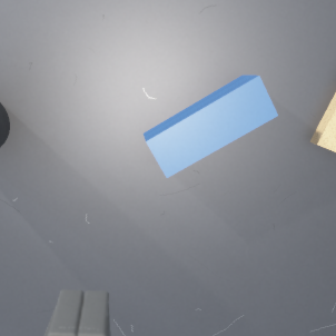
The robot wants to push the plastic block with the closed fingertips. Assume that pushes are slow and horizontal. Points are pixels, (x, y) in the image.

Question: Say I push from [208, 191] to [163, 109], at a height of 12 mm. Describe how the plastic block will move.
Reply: It slides, and turns clockwise by about 55° (seen from above).
